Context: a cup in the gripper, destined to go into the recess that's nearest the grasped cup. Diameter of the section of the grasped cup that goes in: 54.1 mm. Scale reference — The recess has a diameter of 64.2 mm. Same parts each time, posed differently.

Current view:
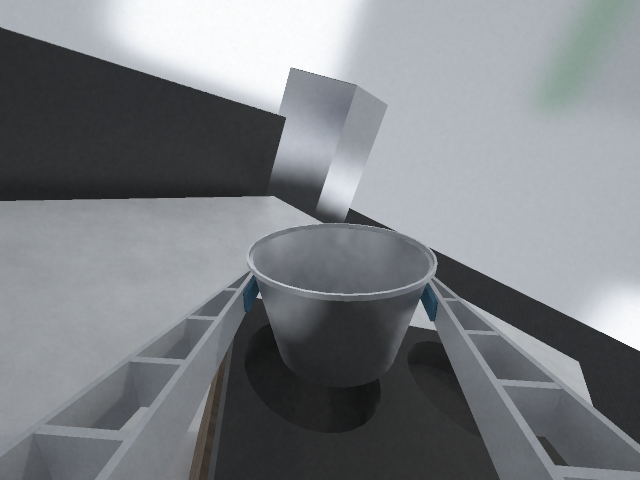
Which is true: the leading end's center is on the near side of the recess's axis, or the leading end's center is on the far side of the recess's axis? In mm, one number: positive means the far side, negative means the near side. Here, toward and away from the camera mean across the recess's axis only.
9.2
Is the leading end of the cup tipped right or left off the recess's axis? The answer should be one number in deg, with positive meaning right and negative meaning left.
17
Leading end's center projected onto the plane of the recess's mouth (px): (330, 357)

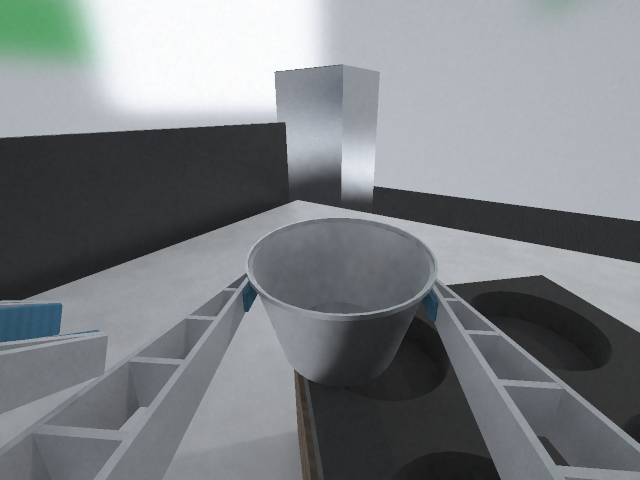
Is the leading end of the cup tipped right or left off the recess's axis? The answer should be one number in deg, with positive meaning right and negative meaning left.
0
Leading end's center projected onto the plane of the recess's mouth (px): (338, 344)

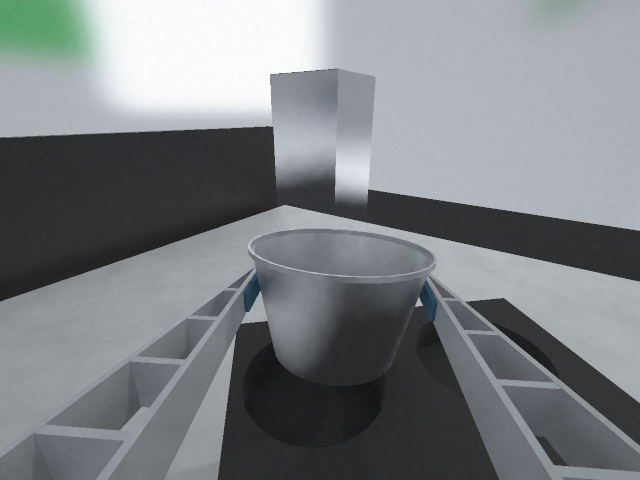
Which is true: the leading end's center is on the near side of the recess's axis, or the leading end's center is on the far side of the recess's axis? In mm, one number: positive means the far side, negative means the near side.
6.7
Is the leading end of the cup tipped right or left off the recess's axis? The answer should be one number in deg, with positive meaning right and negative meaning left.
-3
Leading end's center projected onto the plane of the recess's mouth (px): (332, 366)

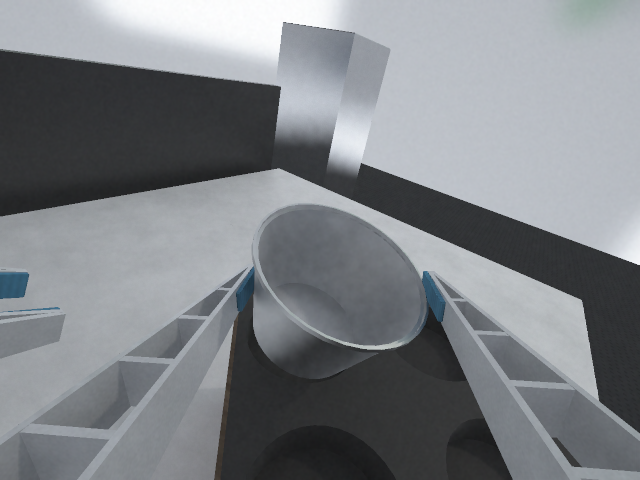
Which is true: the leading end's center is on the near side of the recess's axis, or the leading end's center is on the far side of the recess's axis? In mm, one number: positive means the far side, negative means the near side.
-16.5
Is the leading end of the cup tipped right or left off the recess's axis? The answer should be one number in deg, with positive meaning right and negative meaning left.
-12
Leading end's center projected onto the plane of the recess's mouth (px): (298, 356)

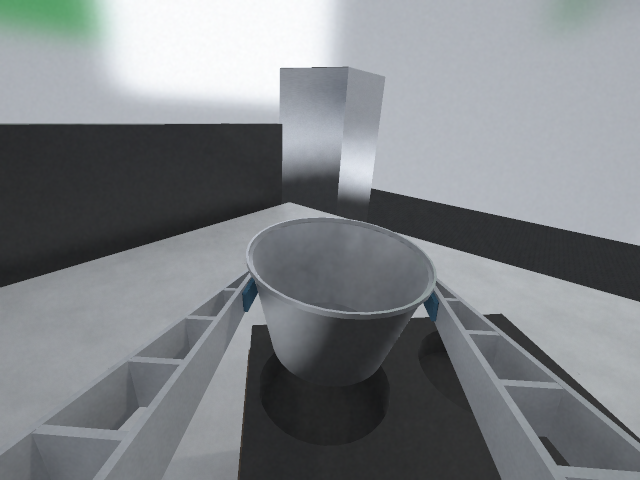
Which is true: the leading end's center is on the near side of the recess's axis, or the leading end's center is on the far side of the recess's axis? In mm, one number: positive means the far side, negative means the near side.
5.8
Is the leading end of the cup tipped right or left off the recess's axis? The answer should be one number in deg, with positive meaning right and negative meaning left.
-2
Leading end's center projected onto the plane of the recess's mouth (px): (325, 371)
